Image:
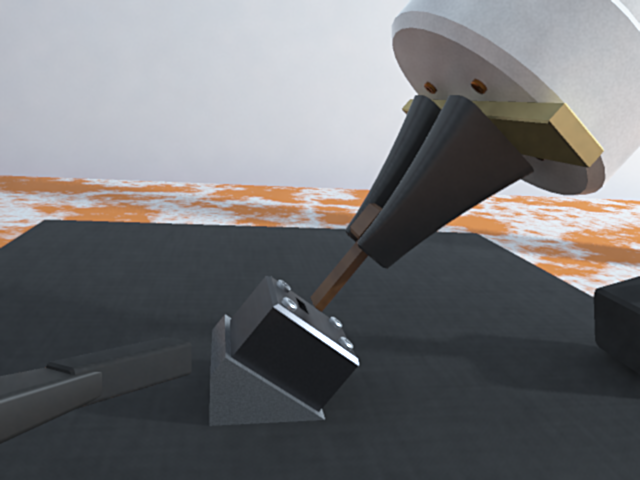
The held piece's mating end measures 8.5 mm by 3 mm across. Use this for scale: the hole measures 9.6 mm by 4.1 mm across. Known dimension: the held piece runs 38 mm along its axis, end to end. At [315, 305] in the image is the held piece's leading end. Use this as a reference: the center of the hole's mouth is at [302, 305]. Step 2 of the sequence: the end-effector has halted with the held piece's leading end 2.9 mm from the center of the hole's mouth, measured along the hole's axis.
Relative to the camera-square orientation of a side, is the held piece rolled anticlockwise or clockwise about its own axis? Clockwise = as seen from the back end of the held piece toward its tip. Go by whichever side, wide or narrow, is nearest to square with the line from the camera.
anticlockwise
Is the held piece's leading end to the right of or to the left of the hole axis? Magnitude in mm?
right, 3.3 mm
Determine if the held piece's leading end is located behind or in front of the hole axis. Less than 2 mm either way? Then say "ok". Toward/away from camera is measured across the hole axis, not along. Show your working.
Tip at [315, 305], hole at [302, 305]
Gap along the axis ≈ 2.9 mm
Pushed straight in, it lands at [309, 311]
Its miss has a component of 0.4 px away from the viewer
Scale that way ≈ 0.65 px/mm
Offset = 0.4 / 0.65 = 0.6 mm
So: ok
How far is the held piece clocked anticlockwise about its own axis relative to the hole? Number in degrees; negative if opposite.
1
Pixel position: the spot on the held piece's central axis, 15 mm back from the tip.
[344, 270]
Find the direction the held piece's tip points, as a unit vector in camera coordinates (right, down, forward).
[-0.63, 0.77, 0.08]
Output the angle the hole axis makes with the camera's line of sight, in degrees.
78°
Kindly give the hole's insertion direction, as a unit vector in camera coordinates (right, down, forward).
[-0.63, 0.77, 0.08]
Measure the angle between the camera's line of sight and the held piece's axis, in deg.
79°
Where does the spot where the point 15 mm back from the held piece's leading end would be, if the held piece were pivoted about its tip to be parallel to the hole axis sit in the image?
[344, 270]
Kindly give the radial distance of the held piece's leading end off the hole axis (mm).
3.4 mm
